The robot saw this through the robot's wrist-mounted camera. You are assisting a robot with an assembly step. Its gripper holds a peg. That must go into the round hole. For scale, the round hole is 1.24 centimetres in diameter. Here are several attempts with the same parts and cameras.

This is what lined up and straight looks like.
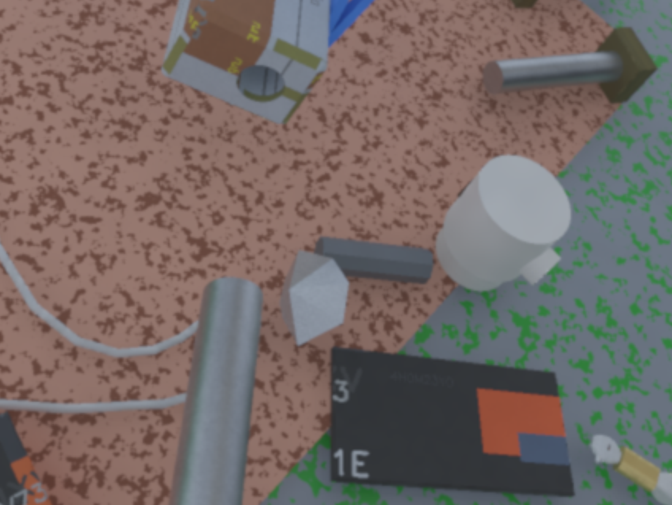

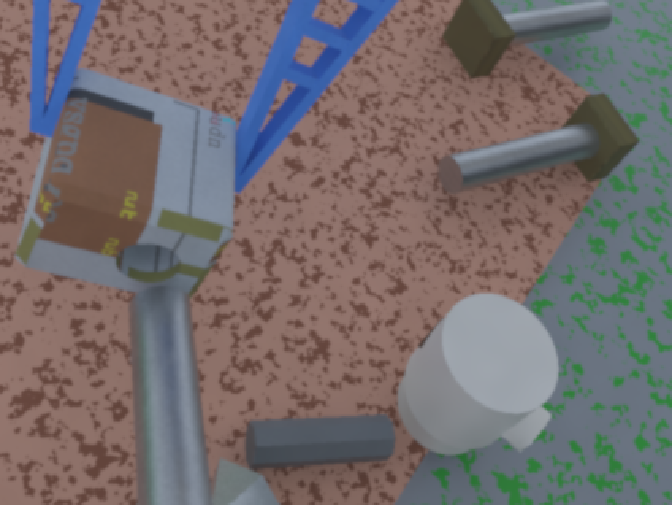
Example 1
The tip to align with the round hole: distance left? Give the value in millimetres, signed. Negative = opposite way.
3.1
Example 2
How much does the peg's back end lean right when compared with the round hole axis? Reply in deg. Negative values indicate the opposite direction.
8
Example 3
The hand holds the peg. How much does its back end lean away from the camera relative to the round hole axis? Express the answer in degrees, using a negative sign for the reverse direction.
-3
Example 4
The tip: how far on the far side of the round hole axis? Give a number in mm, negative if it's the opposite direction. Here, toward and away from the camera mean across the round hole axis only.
9.5
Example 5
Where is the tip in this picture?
(159, 305)
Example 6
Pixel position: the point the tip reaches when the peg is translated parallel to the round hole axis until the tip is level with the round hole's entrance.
(161, 293)

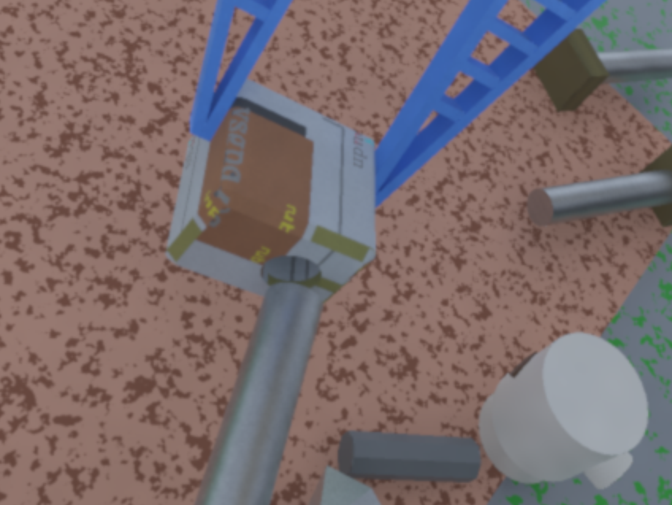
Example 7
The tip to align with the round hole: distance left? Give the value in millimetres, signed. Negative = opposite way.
1.0
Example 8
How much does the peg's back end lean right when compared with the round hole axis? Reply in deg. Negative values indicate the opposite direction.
-11
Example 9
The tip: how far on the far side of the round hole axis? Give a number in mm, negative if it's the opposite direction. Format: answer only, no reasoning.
3.6
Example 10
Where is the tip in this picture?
(294, 301)
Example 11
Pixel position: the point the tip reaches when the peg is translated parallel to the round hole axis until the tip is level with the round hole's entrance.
(295, 284)

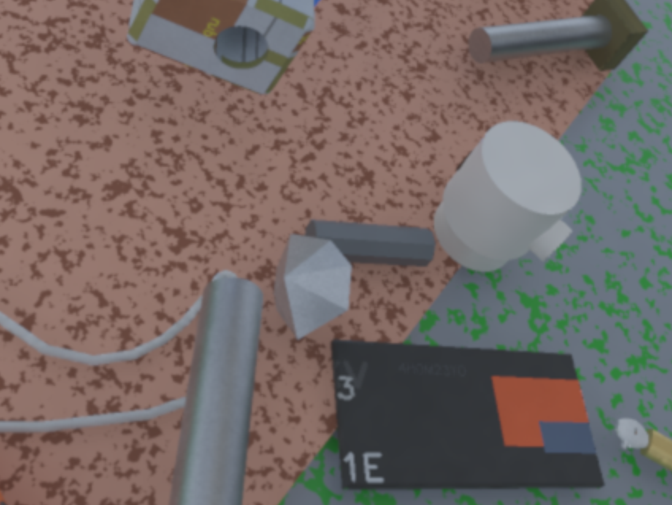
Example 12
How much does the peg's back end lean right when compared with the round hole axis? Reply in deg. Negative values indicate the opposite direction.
-4
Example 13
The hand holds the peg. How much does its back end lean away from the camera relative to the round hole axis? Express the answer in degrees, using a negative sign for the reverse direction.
1
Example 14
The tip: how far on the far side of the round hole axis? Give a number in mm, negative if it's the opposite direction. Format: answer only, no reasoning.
21.5
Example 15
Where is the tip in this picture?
(233, 295)
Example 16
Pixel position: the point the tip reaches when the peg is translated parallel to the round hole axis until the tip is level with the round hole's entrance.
(240, 118)

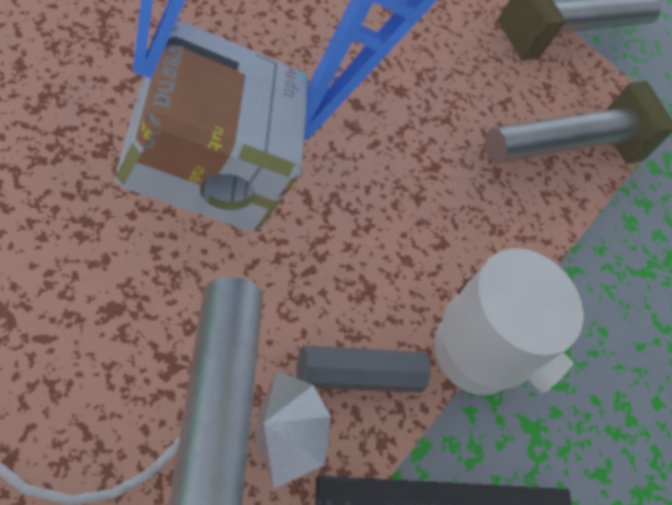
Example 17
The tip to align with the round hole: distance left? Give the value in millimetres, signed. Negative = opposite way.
4.2
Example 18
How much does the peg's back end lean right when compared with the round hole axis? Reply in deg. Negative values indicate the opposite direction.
0
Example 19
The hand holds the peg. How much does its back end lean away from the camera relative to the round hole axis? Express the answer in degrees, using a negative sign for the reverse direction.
0
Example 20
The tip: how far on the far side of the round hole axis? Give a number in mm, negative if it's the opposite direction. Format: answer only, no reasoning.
-1.2
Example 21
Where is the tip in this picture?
(233, 295)
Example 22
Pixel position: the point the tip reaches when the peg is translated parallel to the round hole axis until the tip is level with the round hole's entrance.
(246, 191)

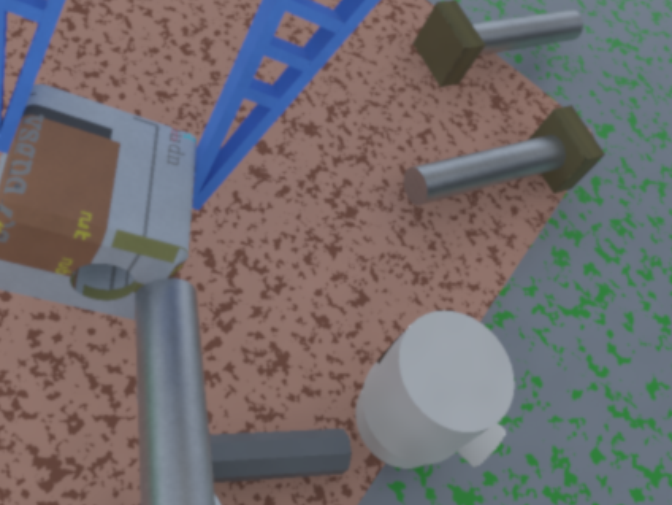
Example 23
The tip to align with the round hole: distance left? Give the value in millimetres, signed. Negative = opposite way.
12.2
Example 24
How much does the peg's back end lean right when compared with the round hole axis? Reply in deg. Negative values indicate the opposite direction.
7
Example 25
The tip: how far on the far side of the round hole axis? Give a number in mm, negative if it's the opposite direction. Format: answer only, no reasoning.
1.9
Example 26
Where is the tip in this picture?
(166, 296)
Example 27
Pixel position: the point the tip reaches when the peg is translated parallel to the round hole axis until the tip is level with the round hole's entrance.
(166, 293)

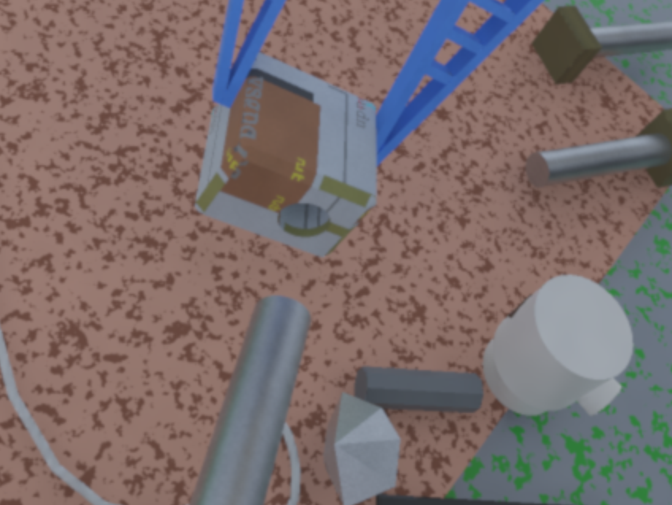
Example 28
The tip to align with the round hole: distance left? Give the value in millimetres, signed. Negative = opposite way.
-3.1
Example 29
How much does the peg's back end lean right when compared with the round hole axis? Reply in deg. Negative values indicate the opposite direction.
-9
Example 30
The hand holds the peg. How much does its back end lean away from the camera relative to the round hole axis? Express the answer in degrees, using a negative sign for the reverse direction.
-6
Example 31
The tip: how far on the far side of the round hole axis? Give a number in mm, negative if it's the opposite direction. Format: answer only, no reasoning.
-2.5
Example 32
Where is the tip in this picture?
(282, 315)
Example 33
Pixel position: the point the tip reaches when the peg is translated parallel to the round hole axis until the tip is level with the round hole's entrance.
(290, 212)

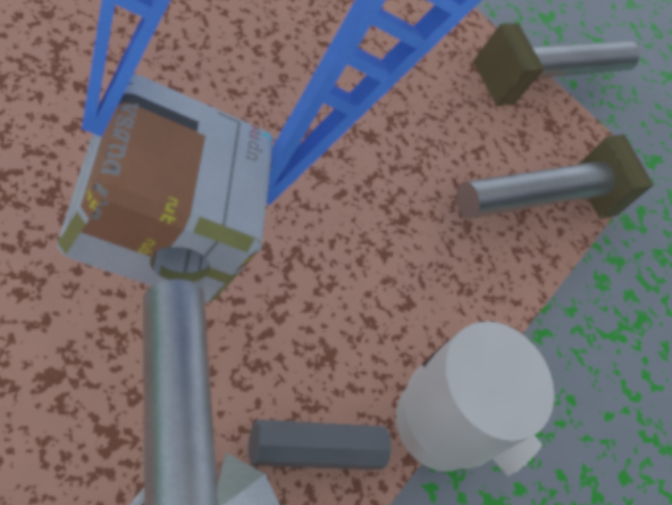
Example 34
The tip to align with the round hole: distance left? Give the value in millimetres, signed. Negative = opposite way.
0.0
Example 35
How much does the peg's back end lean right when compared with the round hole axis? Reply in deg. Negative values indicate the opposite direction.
10
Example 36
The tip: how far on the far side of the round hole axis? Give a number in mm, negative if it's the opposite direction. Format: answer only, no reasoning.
0.0
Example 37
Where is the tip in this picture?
(173, 298)
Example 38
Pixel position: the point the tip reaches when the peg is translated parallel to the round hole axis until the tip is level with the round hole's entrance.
(180, 265)
